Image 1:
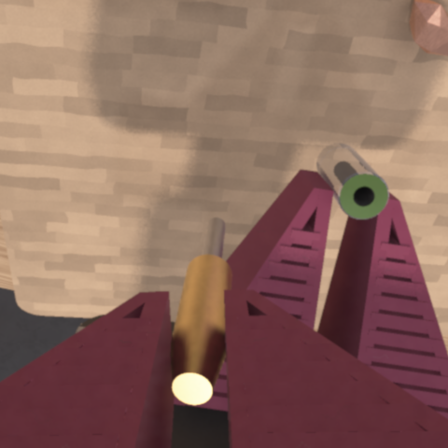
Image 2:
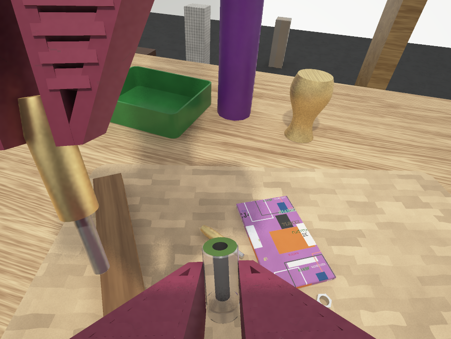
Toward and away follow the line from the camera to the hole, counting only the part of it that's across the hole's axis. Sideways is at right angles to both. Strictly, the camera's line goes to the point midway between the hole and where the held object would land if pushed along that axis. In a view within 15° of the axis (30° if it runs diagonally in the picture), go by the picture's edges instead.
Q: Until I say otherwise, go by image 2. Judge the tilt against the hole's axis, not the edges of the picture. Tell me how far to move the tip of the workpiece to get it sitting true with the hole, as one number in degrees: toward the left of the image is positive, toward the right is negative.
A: 6°

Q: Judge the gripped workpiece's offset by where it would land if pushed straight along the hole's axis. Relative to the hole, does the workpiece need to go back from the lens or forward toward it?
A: Back from the lens, 1.9 mm.

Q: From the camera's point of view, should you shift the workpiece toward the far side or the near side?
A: The far side

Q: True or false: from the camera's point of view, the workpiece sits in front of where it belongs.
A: True

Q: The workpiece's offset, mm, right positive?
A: -32.3 mm

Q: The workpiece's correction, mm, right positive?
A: 32.3 mm

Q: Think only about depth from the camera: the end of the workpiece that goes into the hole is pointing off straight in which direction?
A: Away from the camera

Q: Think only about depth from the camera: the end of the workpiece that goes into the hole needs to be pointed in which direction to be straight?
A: Toward the camera

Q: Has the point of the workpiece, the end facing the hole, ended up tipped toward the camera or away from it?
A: Away from it
